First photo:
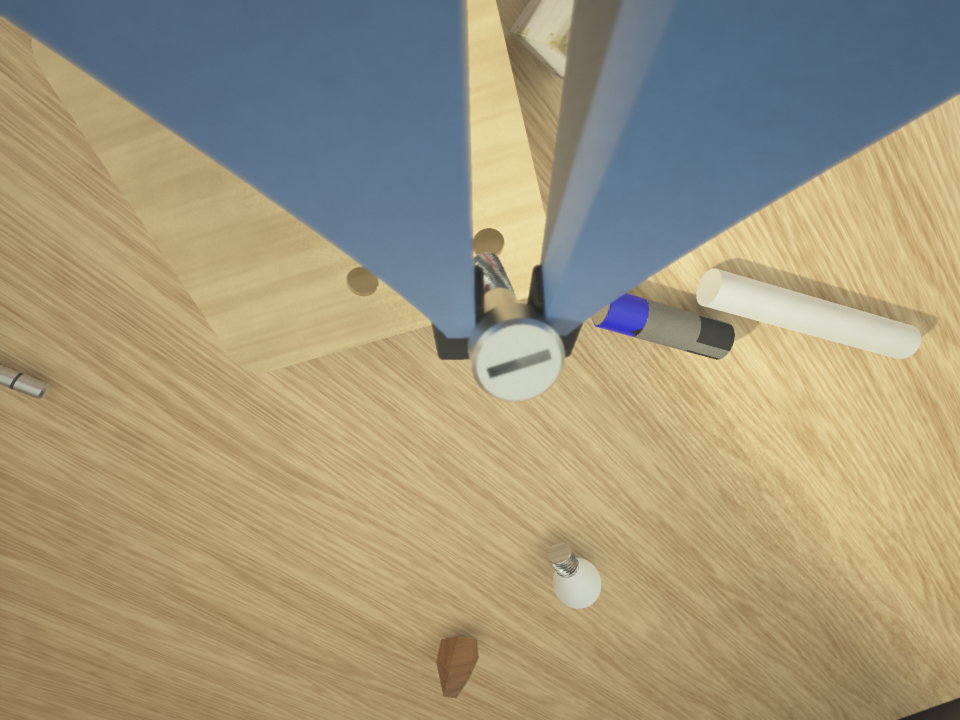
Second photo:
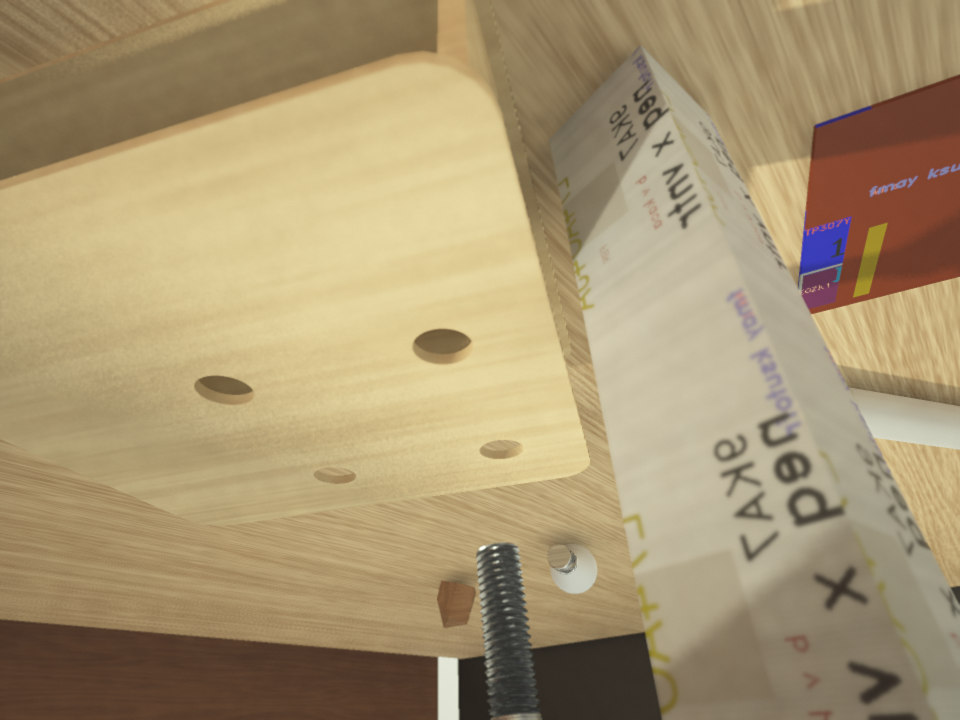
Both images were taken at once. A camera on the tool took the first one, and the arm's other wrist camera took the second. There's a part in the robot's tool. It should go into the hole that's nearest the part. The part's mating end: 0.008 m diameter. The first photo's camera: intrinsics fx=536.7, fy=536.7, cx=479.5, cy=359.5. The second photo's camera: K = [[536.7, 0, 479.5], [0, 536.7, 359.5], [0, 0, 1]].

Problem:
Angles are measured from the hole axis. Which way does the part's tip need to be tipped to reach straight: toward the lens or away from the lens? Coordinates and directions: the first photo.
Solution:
Toward the lens, by 5.1°.

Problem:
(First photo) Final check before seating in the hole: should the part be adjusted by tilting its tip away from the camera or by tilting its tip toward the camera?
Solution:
It should be adjusted by tilting its tip 5.1° toward the camera.

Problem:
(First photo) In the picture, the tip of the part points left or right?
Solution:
left

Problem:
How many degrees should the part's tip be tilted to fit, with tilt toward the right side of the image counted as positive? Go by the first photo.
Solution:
3.3°

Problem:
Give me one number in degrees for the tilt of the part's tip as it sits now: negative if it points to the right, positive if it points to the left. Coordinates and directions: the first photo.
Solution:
+3.3°

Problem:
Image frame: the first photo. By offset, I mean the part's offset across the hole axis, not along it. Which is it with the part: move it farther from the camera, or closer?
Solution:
Move it farther from the camera, 2.2 mm.

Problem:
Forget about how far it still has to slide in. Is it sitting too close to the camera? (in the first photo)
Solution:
Yes

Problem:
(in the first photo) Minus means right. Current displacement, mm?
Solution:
1.8 mm

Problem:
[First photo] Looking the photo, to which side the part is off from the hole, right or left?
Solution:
Left
